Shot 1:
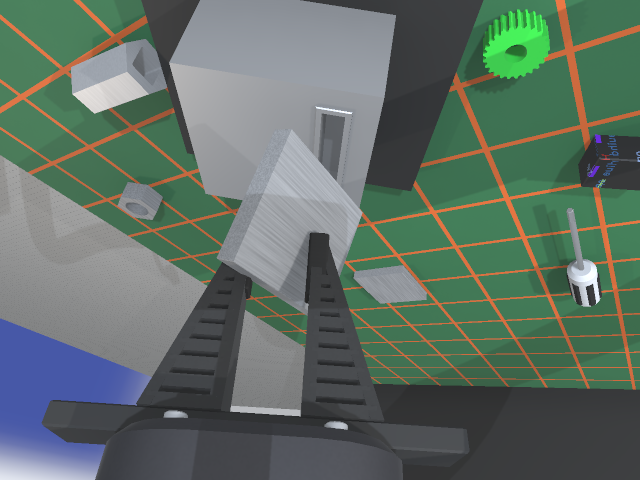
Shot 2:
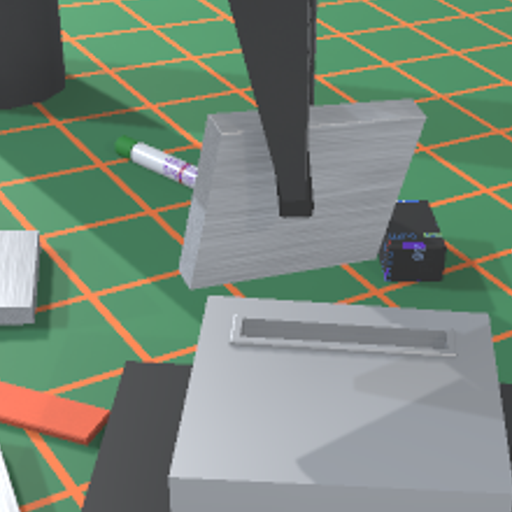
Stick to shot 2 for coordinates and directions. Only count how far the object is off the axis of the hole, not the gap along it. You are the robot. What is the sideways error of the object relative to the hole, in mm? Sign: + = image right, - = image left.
-16.6 mm
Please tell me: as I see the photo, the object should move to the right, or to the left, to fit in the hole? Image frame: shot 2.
To the right
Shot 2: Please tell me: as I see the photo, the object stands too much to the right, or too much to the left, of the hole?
Too much to the left
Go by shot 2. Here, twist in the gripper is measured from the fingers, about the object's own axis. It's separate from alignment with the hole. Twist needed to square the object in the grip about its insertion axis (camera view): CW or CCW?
CW
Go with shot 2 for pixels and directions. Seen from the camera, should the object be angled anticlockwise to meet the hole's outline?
No
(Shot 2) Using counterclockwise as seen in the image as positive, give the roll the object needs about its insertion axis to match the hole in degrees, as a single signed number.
-31
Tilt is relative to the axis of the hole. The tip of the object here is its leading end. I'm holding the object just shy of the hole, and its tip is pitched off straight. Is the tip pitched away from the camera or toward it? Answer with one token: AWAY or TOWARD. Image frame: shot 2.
AWAY
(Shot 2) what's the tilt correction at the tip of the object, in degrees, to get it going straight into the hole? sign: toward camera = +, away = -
+10°
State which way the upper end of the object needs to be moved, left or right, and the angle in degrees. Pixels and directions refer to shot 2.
Left, 11 degrees
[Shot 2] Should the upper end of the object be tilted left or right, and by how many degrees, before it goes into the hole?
Left, 11 degrees
